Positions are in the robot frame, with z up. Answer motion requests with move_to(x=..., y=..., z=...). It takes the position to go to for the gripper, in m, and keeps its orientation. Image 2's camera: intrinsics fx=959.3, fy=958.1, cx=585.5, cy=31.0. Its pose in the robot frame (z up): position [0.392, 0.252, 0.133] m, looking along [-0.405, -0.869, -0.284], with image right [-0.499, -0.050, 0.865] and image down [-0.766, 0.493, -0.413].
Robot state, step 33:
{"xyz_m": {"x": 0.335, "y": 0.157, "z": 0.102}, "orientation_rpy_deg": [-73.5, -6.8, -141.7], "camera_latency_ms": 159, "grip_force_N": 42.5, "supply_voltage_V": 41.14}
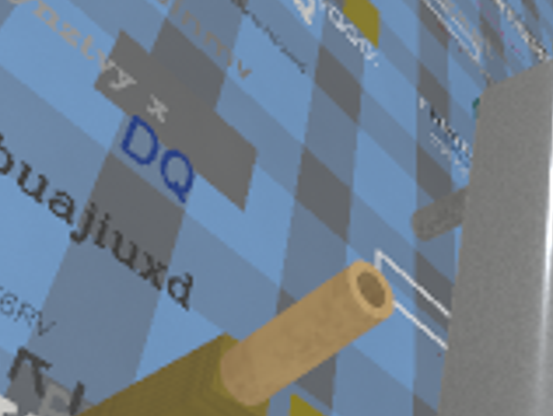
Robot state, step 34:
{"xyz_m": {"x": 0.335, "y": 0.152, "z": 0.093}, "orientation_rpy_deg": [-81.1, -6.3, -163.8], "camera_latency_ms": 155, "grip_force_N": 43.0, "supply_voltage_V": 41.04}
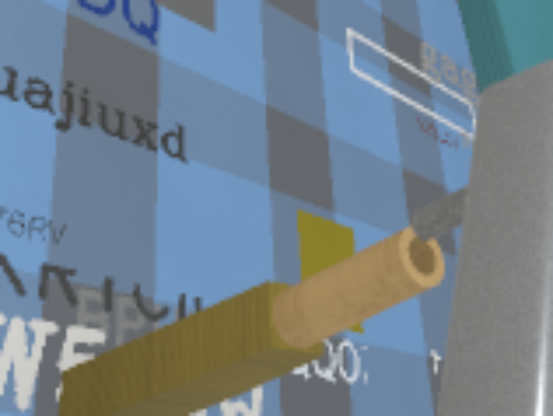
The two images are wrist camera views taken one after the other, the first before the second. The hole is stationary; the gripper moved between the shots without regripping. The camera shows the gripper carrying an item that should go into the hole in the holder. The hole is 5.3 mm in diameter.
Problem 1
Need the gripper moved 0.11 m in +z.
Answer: move_to(x=0.335, y=0.152, z=0.203)
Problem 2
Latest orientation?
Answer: [-81.1, -6.3, -163.8]
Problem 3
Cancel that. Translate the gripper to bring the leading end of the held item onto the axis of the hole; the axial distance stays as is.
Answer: move_to(x=0.332, y=0.154, z=0.093)
